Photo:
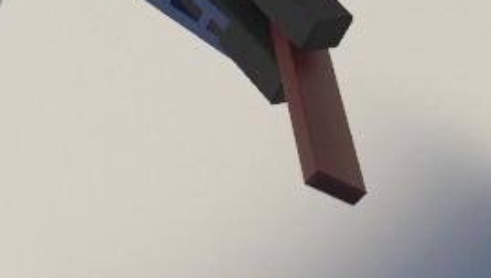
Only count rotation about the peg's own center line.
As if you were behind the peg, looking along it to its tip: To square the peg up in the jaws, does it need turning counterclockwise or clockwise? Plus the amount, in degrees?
clockwise, 13°
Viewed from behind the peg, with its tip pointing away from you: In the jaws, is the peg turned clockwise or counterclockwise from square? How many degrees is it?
counterclockwise, 13°
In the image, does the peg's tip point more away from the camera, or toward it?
toward
